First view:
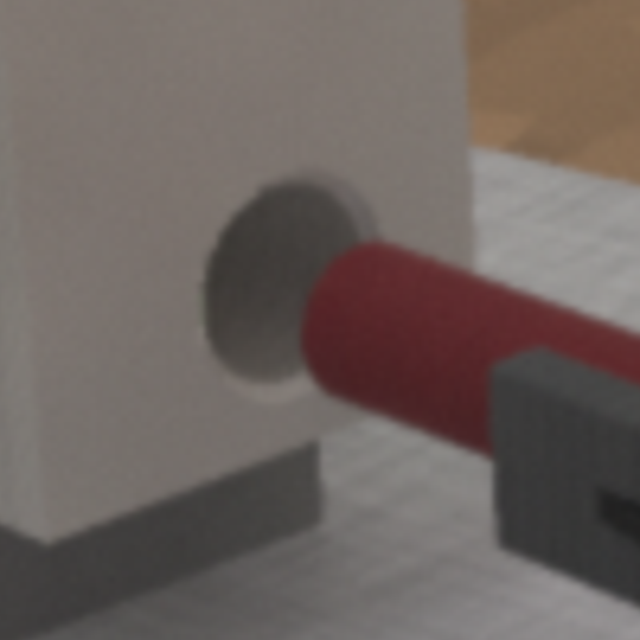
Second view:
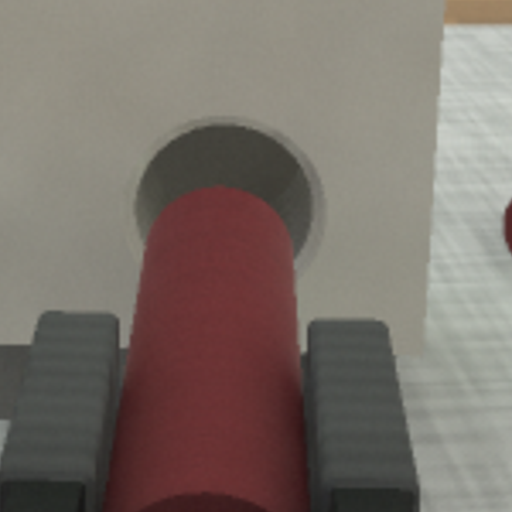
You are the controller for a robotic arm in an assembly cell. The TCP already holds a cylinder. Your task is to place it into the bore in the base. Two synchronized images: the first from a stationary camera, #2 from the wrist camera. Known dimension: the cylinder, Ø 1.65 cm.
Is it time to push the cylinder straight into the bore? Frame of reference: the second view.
Yes. It's lined up and straight, so guide it straight in.
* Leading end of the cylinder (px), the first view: x=365, y=321
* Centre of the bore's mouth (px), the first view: x=292, y=286
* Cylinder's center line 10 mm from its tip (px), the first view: x=431, y=346
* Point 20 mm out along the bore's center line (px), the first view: x=423, y=335
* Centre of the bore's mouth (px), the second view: x=223, y=214
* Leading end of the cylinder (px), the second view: x=218, y=257
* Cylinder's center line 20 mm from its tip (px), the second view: x=215, y=337
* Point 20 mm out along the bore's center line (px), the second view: x=221, y=283
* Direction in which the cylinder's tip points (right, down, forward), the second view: [-0.01, -0.20, 0.98]
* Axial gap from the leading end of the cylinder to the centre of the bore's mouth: 0.0117 m
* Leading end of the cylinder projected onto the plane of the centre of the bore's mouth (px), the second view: x=220, y=218
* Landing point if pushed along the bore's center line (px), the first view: x=289, y=292
